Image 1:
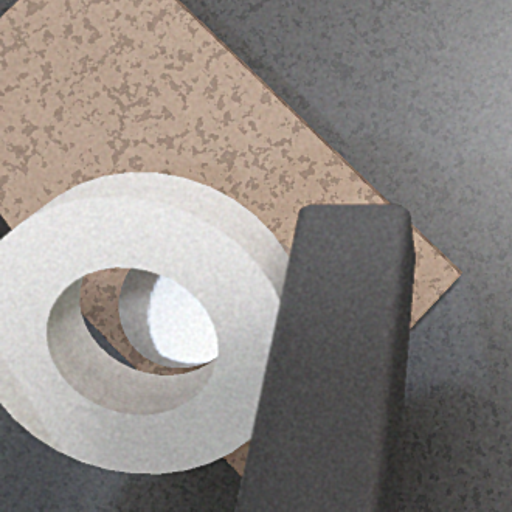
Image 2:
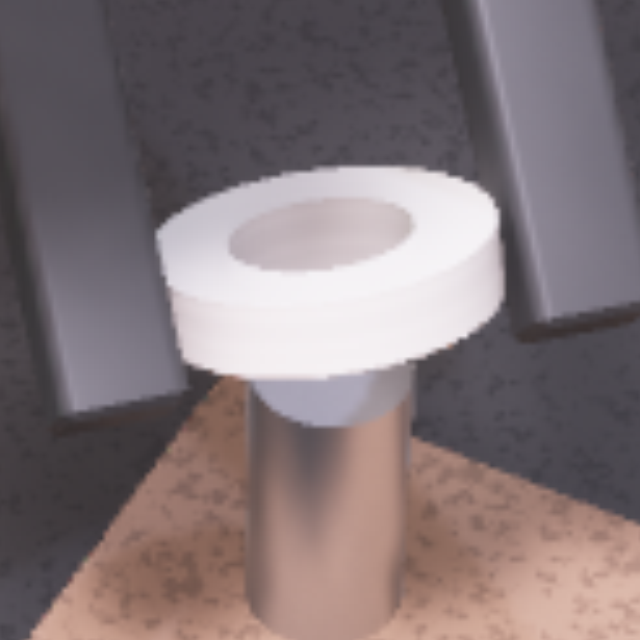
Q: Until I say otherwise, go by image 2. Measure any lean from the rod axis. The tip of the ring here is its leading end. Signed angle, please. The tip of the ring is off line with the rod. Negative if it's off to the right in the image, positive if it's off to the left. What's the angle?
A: -8.4°

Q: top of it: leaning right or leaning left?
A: left

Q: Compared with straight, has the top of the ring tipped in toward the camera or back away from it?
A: It has tipped 22.3 degrees back away from the camera.
